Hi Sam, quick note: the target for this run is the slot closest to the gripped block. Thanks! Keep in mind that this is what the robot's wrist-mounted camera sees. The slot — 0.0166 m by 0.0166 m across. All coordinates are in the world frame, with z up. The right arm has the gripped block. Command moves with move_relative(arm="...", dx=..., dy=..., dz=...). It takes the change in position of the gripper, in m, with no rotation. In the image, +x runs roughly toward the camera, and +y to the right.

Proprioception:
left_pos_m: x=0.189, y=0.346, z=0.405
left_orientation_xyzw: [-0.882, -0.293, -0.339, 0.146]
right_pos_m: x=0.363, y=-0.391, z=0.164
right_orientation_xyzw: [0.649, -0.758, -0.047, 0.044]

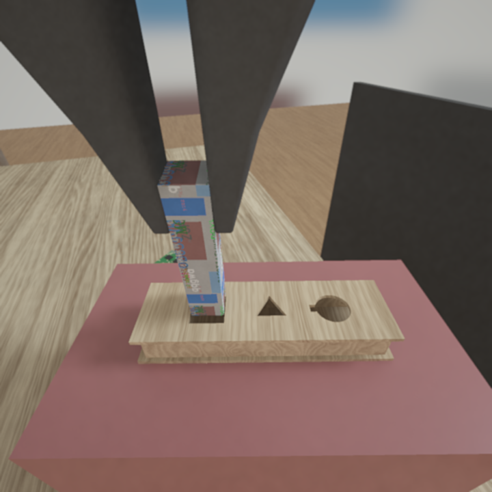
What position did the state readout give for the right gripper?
x=0.363, y=-0.391, z=0.164
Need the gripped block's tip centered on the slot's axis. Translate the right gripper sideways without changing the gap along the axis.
move_relative(arm="right", dx=0.004, dy=-0.001, dz=0.000)
